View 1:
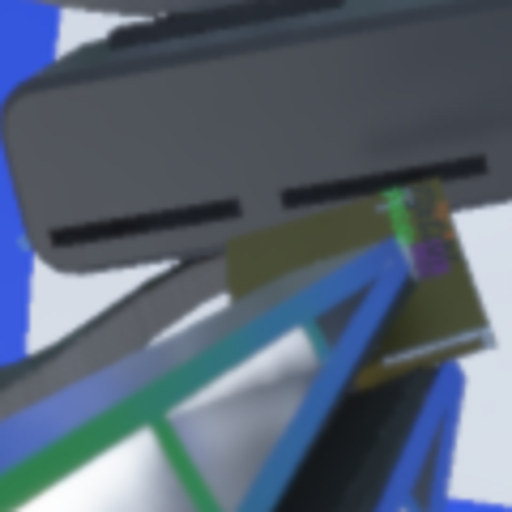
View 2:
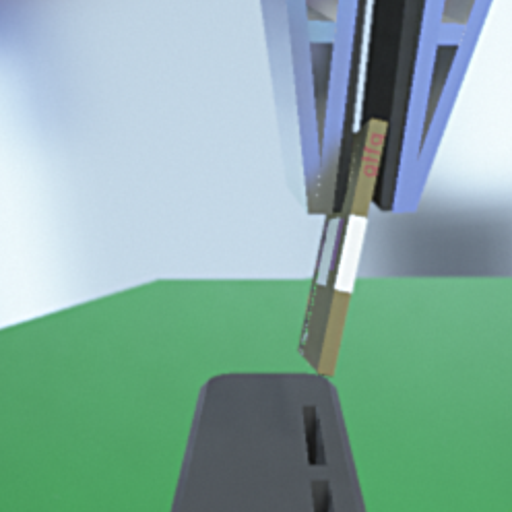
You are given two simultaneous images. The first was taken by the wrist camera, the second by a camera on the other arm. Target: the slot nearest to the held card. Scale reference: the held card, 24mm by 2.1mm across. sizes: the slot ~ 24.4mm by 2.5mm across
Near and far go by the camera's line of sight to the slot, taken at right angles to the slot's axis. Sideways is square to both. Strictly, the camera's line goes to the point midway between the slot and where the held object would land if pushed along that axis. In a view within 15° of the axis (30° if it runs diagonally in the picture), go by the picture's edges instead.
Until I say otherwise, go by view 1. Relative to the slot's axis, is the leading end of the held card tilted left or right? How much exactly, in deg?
left, 14°
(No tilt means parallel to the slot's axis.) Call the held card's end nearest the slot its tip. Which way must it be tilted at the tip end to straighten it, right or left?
right
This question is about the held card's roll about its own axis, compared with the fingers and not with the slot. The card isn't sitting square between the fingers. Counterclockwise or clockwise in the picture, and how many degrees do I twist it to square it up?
Counterclockwise, 10°
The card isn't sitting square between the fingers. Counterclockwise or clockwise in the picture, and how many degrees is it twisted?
Clockwise, 10°
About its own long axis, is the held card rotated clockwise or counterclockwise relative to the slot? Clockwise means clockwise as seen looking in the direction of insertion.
counterclockwise
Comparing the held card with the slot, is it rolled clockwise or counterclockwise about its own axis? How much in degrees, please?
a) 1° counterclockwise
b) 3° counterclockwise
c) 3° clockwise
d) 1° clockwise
b
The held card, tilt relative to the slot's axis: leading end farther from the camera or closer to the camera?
closer
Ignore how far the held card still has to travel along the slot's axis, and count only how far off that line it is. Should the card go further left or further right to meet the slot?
right
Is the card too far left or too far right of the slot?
left
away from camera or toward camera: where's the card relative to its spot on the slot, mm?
away from camera, 2.0 mm
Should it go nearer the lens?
Yes
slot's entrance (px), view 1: (382,182)
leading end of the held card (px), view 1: (334,216)
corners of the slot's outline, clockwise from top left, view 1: (278,190), (484,153), (489,174), (283,210)
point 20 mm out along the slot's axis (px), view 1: (363,236)
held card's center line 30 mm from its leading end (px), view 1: (363,366)
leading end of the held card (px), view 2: (313,363)
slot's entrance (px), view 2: (313,432)
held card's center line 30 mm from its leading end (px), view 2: (358,147)
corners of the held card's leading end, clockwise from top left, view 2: (297,351), (310,354), (333,377), (317,374)
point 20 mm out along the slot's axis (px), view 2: (315,299)
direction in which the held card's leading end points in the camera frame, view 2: [-0.20, 0.97, 0.11]
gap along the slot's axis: 0.0119 m
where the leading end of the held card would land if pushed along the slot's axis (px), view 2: (312,443)
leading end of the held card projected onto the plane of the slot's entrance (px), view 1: (347,185)
